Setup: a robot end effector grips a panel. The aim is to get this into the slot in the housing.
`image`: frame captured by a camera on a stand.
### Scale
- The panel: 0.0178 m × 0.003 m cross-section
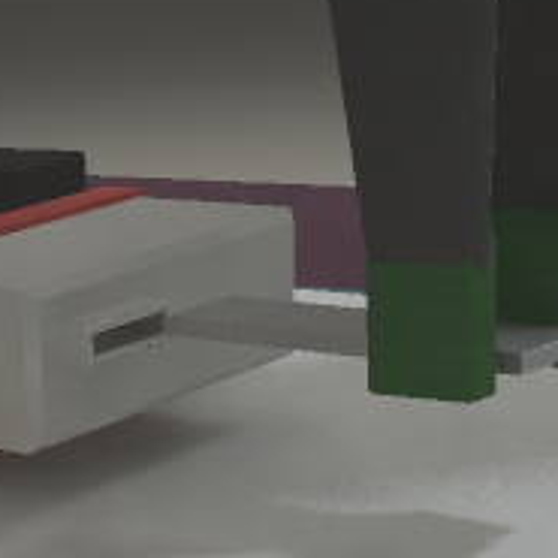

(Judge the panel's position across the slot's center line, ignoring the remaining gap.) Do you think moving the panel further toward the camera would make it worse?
No
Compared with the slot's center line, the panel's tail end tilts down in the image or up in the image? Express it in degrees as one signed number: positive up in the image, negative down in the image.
0
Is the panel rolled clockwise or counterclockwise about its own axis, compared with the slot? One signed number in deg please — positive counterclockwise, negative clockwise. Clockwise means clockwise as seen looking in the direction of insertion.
-2
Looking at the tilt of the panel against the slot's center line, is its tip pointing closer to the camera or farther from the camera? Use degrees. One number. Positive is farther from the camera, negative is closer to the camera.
0
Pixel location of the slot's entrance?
(129, 333)
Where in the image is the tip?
(197, 314)
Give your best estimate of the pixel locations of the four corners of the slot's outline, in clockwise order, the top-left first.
(92, 334), (165, 310), (165, 332), (93, 357)
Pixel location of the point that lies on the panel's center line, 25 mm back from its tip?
(338, 329)
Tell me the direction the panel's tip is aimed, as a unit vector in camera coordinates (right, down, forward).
[-0.70, -0.18, 0.69]
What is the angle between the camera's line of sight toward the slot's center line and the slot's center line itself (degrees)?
53
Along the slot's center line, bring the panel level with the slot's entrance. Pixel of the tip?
(159, 310)
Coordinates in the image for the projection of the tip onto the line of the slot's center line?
(167, 337)
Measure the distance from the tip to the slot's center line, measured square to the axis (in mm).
8
